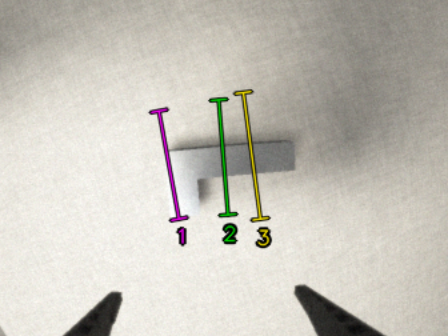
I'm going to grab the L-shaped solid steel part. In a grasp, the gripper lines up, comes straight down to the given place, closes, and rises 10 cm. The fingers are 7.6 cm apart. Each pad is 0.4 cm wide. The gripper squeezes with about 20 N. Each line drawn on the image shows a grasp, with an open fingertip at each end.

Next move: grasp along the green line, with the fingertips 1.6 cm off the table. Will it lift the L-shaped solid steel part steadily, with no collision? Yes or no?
Yes
